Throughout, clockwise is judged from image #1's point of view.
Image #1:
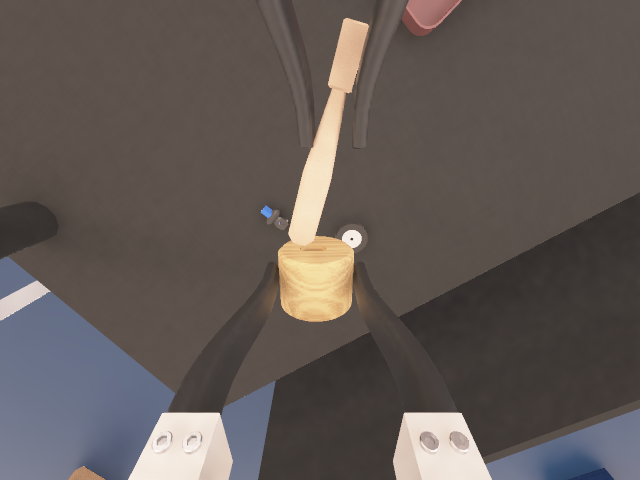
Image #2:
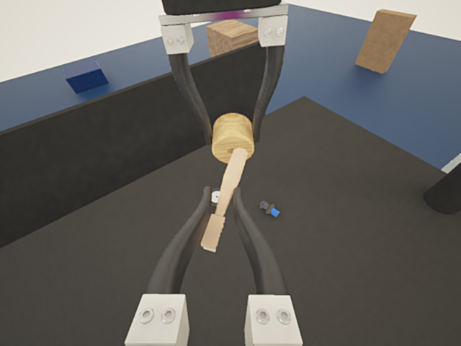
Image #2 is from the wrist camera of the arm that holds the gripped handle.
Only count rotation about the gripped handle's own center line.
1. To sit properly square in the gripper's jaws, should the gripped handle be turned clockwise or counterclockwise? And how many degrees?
1° counterclockwise
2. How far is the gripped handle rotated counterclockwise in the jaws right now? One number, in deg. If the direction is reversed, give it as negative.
-1
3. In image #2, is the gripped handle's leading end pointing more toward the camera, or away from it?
Away
